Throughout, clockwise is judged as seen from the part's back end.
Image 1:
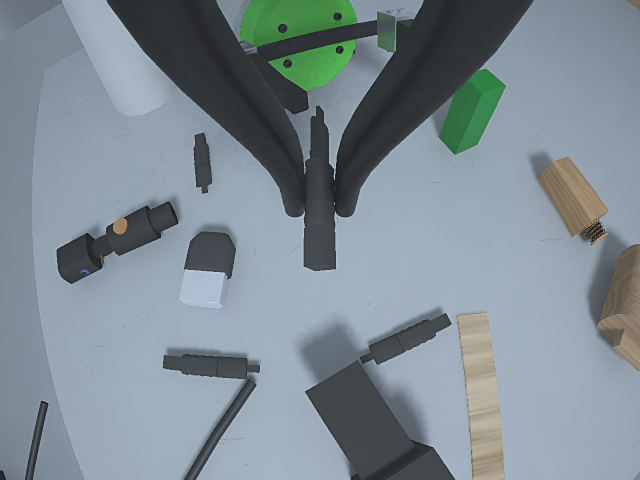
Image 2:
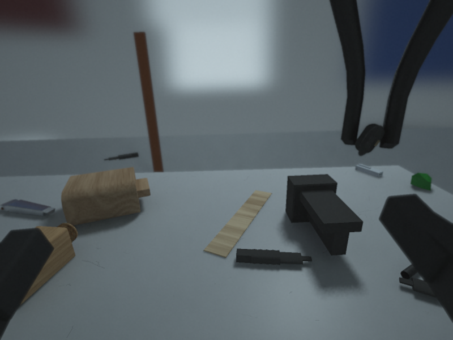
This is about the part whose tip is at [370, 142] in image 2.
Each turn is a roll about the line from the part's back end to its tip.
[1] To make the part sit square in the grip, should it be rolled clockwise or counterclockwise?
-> clockwise
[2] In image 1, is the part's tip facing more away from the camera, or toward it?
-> away
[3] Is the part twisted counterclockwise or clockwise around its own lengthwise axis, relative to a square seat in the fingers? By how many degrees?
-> 25° counterclockwise
